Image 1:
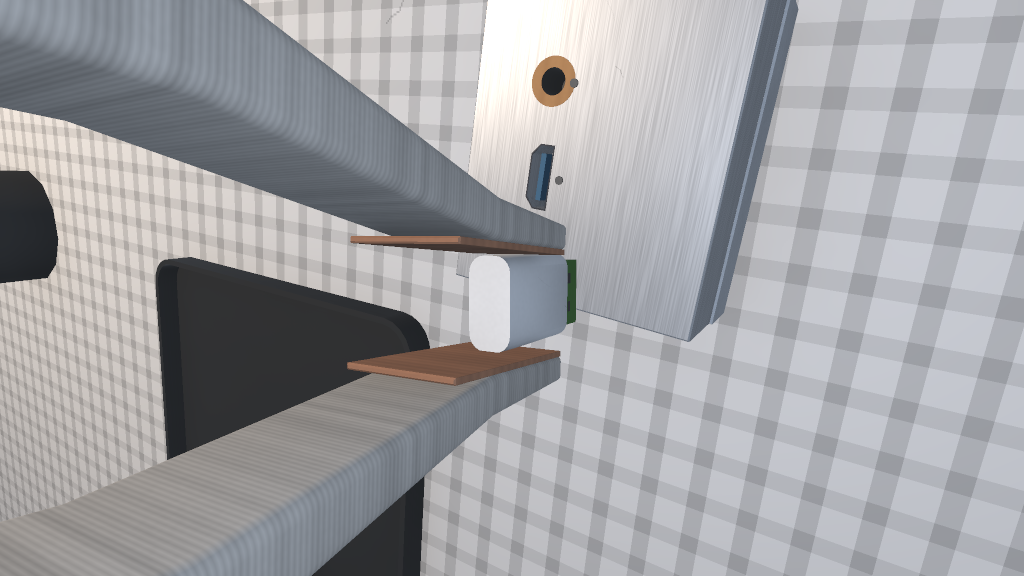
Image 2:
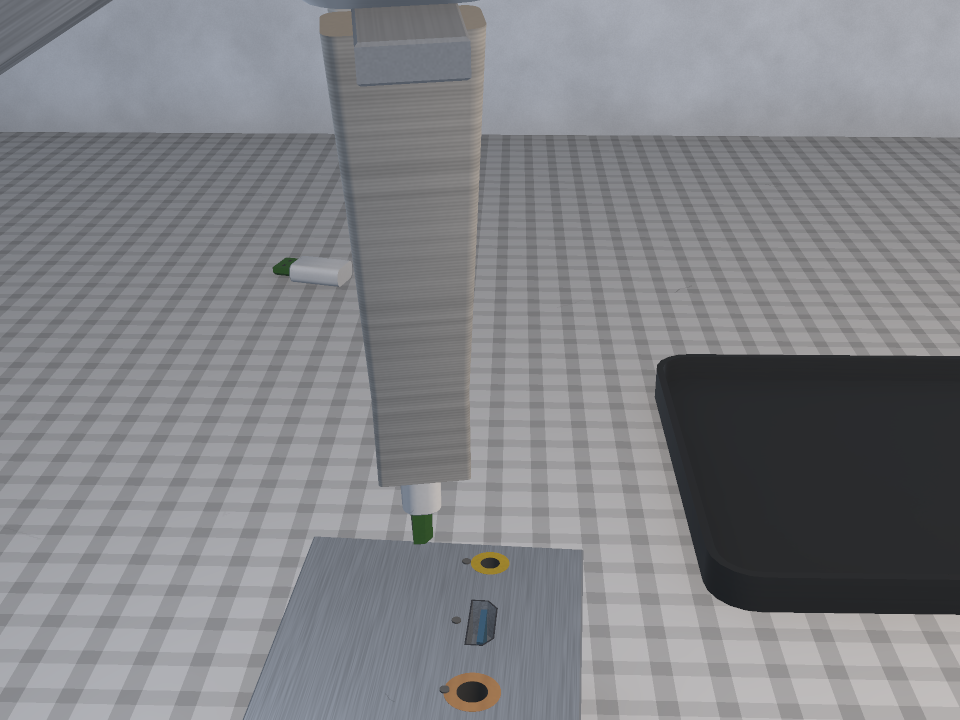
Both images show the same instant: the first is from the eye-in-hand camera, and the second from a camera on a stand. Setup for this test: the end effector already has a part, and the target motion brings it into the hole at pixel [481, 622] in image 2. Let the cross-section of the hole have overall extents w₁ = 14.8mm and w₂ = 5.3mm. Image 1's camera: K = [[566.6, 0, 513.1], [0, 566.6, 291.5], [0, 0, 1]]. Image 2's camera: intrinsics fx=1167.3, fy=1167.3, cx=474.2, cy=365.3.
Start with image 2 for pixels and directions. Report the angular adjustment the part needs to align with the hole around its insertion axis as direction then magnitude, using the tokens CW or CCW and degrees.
CW 11

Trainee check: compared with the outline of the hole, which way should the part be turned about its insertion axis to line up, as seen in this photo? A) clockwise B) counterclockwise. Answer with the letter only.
A

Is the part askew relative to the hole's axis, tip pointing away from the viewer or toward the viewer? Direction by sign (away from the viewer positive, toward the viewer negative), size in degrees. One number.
5

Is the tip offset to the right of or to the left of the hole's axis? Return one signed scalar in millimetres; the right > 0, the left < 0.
-13

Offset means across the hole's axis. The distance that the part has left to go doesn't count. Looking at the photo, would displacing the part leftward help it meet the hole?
No

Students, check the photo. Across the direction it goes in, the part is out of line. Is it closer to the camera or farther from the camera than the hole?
Farther

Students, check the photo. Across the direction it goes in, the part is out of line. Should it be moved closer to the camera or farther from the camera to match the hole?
Closer

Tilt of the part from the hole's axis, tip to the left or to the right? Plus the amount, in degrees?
0°
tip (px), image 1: x=567, y=290
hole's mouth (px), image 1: x=539, y=176
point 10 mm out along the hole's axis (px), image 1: x=518, y=176
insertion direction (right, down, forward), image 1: [0.51, -0.16, 0.85]
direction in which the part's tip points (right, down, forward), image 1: [0.50, -0.08, 0.86]
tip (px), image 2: x=421, y=525
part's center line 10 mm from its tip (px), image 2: x=420, y=489
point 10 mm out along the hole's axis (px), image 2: x=481, y=583
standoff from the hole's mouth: 8 mm
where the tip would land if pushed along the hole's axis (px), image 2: x=422, y=556
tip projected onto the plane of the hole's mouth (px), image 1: x=582, y=284
